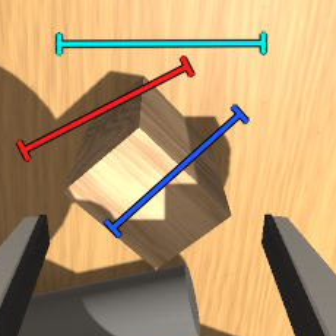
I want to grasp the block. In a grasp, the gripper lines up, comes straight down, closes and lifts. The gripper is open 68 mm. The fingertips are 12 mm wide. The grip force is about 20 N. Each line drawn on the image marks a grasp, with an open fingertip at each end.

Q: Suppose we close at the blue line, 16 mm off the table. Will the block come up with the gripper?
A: Yes.
